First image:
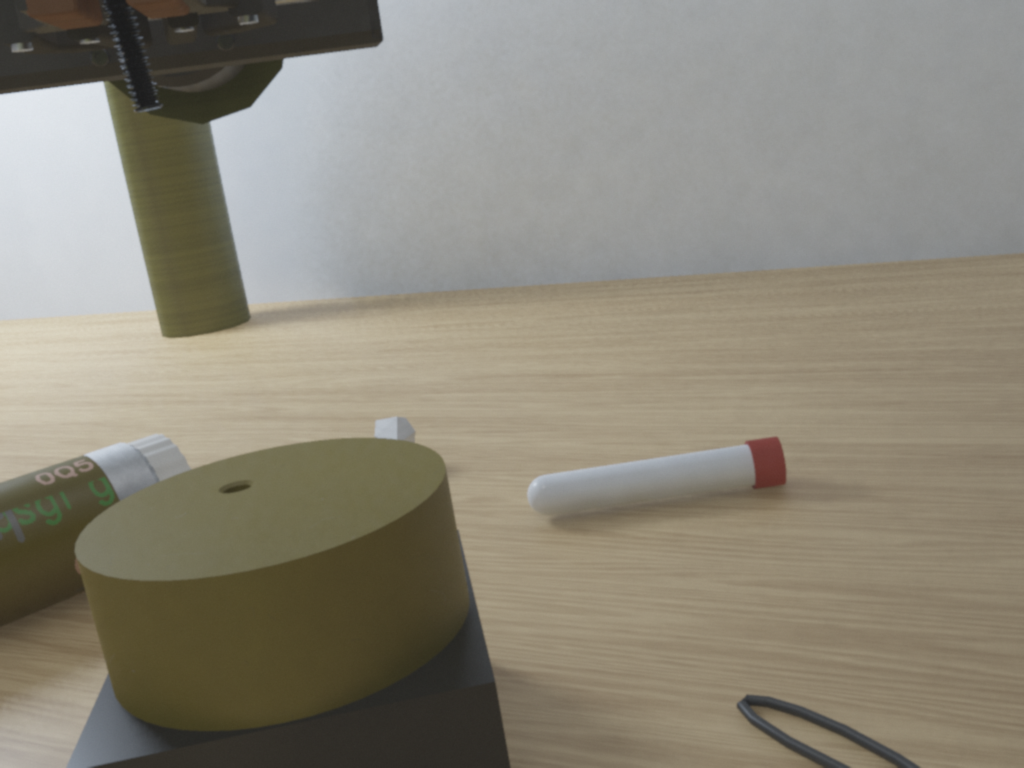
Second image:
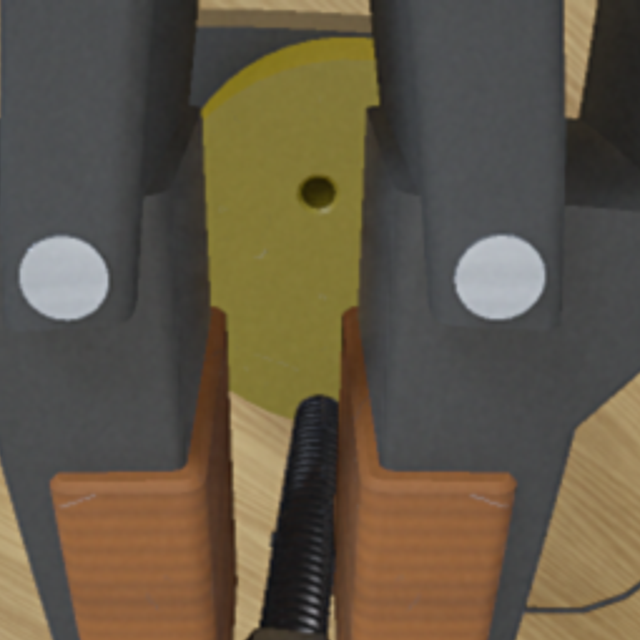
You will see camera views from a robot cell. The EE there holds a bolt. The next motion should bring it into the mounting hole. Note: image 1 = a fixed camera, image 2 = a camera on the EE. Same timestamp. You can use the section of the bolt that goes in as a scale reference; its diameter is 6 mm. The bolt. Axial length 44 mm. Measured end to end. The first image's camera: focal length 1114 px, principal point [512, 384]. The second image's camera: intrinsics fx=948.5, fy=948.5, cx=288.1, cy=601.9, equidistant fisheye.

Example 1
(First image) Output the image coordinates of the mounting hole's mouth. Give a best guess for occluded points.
[236, 486]
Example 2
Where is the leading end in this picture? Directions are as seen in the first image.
[148, 109]
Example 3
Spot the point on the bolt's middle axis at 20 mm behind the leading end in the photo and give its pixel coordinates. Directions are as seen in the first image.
[118, 10]
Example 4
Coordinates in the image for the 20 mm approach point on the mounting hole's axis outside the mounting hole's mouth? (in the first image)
[216, 402]
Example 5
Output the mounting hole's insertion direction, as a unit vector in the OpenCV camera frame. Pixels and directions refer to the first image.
[0.15, 0.96, 0.25]
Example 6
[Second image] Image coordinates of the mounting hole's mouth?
[318, 194]
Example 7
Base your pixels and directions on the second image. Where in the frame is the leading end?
[320, 415]
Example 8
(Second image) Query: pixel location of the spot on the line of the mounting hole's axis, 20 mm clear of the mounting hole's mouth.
[318, 228]
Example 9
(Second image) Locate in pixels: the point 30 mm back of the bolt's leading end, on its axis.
[298, 591]
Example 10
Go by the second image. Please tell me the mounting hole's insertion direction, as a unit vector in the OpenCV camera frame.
[0.02, -0.66, 0.75]
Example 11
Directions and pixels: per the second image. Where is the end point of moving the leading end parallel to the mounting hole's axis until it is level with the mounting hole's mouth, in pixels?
[318, 195]
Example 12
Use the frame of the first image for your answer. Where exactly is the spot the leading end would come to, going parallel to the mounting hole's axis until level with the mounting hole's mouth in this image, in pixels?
[236, 486]
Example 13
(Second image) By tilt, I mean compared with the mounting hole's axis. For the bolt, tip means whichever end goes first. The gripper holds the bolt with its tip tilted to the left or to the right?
The tip is tilted to the right.
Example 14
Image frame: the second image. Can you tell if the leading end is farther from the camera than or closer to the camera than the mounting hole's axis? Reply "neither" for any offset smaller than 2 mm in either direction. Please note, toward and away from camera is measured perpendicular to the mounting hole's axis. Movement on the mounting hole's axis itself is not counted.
neither
